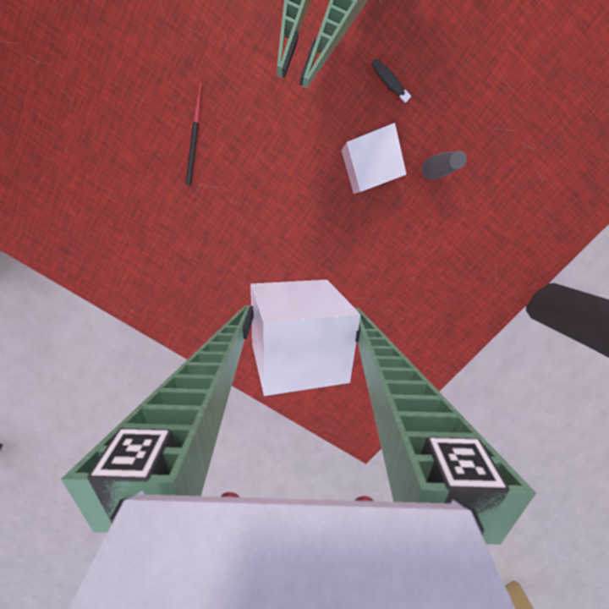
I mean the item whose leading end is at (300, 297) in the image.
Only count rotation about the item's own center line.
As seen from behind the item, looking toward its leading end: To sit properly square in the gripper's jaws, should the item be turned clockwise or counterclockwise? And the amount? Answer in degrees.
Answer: 16.3° counterclockwise
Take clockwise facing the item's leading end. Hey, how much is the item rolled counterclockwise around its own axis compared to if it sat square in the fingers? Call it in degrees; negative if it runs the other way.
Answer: 16.3
